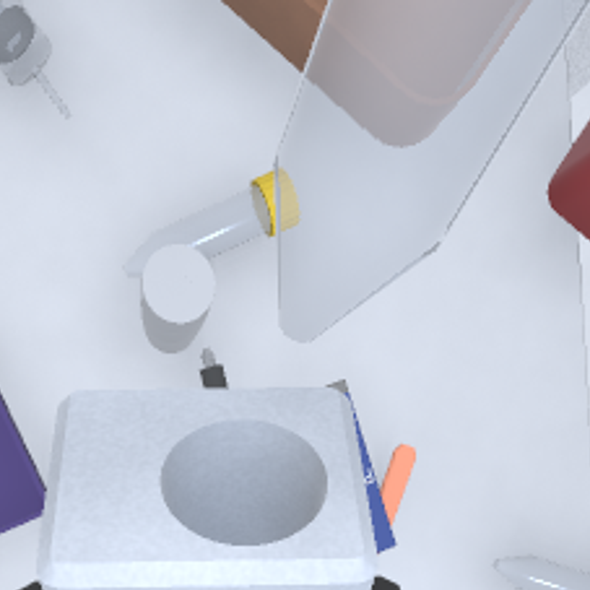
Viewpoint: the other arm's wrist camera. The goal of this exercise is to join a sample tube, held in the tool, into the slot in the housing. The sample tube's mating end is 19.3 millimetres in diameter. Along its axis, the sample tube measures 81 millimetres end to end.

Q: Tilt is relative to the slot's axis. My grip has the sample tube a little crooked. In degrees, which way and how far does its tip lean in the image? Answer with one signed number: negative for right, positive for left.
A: 17°
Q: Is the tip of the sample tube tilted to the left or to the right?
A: The tip is tilted to the left.
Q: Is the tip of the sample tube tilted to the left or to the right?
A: The tip is tilted to the left.
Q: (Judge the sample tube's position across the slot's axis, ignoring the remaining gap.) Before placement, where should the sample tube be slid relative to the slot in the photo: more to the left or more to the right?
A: It should be slid more to the left.
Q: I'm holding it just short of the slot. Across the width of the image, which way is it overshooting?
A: To the right.
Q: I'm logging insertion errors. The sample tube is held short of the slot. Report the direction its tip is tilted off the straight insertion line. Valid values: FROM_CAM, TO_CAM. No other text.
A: FROM_CAM
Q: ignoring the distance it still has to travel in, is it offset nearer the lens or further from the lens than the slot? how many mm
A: further from the lens, 17 mm
